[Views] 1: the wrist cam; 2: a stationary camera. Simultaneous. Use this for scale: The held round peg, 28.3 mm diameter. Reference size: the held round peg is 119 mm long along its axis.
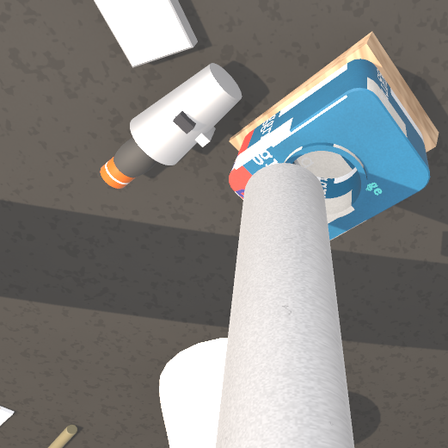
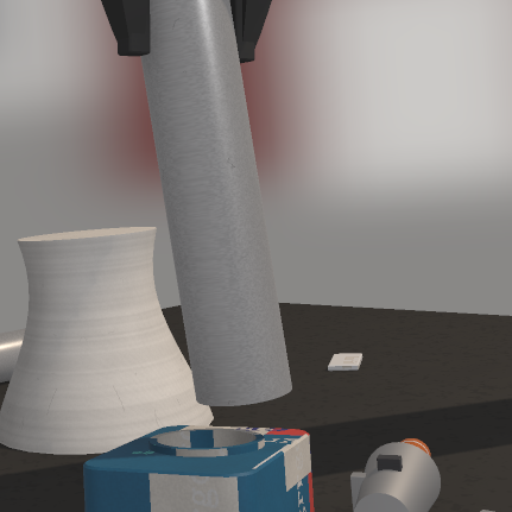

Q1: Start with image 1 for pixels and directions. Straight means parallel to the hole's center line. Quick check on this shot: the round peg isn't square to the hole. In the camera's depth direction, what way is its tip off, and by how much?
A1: Away from the camera, 2°

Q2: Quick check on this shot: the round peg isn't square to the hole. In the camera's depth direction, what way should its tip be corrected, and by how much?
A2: Toward the camera, 2°

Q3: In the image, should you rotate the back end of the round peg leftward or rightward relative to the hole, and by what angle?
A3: Leftward, 7°
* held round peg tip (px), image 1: (284, 197)
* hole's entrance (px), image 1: (323, 184)
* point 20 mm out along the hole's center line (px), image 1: (319, 215)
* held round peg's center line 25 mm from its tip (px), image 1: (284, 241)
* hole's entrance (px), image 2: (206, 438)
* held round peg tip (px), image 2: (243, 393)
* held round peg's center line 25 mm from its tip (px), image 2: (230, 310)
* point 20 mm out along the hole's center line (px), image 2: (202, 368)
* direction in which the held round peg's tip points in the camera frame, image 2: [0.16, 0.99, 0.00]
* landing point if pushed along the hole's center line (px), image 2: (246, 433)
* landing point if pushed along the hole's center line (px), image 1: (288, 179)

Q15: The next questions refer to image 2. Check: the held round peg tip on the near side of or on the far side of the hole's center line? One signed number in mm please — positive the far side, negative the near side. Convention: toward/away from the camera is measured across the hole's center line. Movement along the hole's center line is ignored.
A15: 6.0

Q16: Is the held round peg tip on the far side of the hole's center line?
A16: yes
